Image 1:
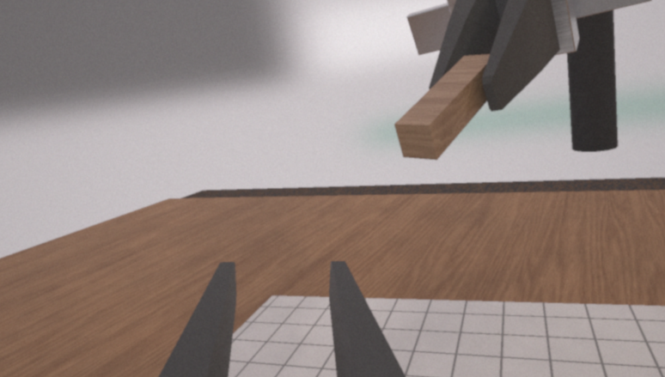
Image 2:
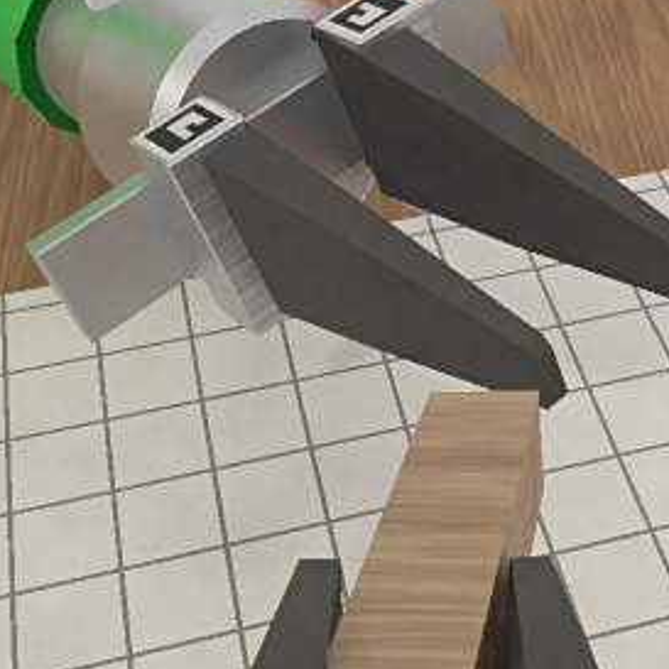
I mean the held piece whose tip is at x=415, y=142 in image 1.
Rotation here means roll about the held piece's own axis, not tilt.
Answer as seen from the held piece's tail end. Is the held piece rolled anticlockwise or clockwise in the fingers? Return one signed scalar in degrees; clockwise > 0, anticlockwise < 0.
-5.1

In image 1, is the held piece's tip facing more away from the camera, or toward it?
Toward

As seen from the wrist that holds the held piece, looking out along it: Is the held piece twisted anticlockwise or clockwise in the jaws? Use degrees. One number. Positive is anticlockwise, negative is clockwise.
5.1

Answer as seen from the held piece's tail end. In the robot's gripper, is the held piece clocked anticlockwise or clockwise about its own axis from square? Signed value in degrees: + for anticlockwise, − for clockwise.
5.1
